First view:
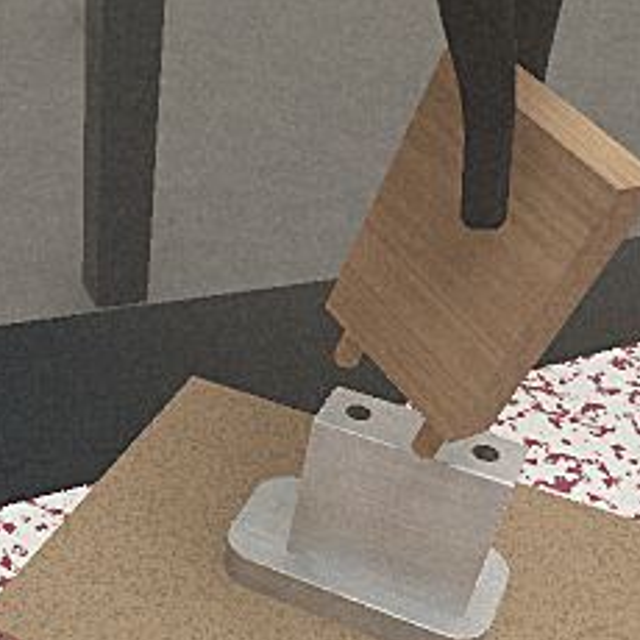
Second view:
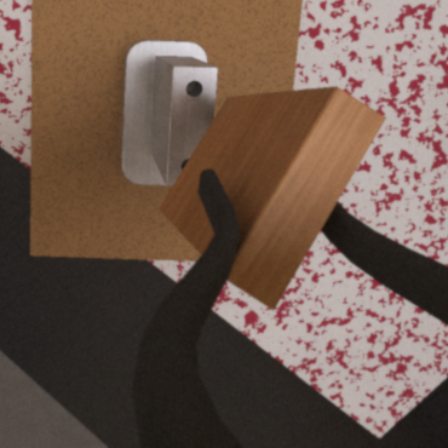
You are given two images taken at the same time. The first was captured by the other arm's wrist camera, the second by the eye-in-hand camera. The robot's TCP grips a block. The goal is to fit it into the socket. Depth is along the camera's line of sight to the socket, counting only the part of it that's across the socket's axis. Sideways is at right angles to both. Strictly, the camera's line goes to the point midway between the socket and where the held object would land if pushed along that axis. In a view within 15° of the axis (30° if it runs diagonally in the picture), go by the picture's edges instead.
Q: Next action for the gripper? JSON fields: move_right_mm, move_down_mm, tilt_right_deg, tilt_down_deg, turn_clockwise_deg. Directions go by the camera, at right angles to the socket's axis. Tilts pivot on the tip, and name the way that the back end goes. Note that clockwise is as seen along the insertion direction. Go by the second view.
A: {"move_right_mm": -1.5, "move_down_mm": -10.6, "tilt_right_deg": -3, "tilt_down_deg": 13, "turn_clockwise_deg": -31}
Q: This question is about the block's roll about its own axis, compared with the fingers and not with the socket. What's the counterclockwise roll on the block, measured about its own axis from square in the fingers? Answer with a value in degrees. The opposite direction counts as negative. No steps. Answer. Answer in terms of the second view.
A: -31
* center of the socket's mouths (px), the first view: (420, 432)
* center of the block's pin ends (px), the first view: (382, 404)
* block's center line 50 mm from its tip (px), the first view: (478, 235)
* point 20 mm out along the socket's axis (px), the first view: (440, 364)
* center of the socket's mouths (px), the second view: (191, 128)
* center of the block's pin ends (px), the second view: (197, 158)
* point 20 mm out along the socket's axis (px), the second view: (204, 142)
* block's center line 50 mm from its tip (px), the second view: (251, 177)
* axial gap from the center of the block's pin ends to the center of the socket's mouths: 6 mm
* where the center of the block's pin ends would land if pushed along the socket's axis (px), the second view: (194, 153)
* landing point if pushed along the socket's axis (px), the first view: (377, 422)
